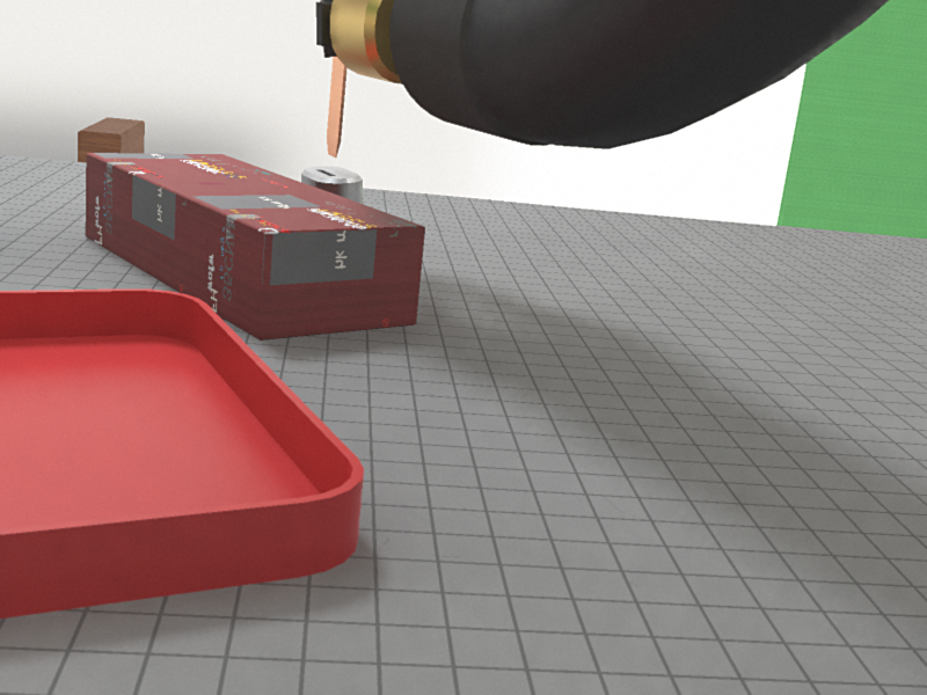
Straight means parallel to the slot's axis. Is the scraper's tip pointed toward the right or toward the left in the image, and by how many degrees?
Toward the left, 5°
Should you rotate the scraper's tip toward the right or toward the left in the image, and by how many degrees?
Toward the right, 5°
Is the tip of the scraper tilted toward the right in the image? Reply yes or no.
no
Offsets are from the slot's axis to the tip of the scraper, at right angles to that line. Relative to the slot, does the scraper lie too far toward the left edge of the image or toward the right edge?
It lies too far toward the right edge.
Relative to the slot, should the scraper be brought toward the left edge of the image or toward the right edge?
It should be brought toward the left edge.
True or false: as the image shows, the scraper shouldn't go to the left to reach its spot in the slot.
False
